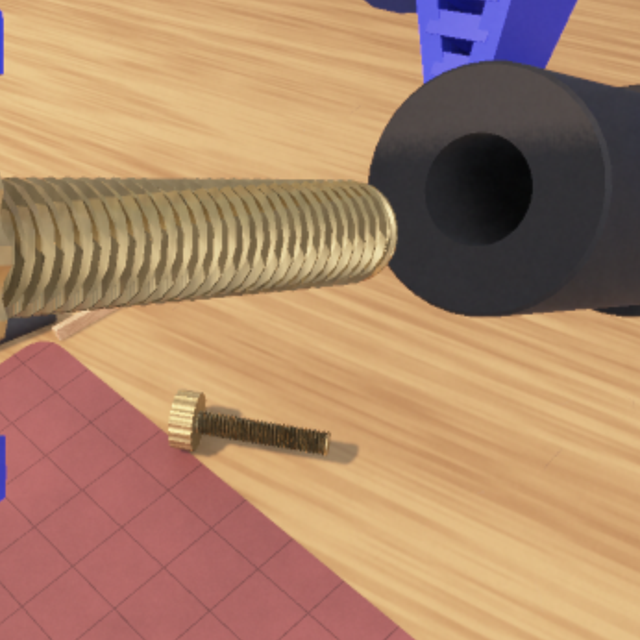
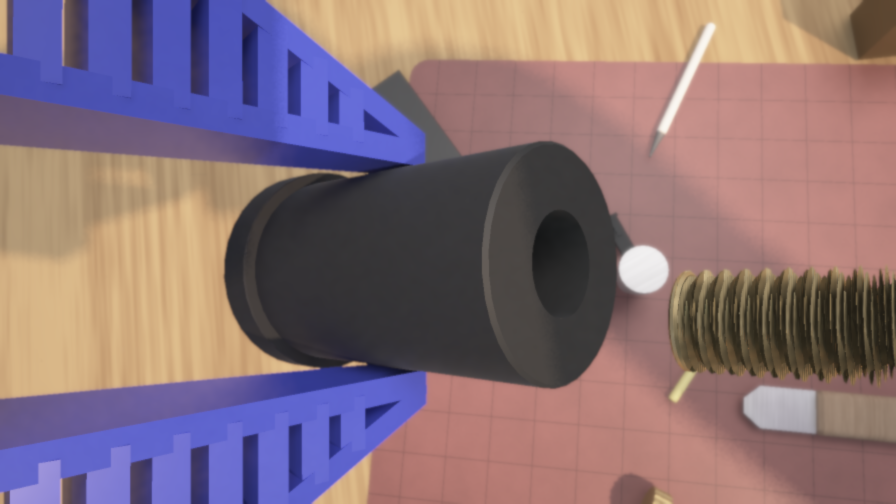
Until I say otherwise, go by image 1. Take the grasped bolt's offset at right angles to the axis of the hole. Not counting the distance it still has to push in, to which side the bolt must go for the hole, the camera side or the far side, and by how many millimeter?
To the camera side, 6.9 mm.
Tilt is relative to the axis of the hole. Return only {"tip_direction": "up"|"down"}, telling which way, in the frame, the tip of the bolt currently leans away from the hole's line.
{"tip_direction": "up"}
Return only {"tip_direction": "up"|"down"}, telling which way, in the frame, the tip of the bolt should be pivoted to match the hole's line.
{"tip_direction": "down"}
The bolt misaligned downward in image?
Yes
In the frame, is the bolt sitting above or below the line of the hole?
Below
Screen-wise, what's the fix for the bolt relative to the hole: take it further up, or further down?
Take it further up on the screen.
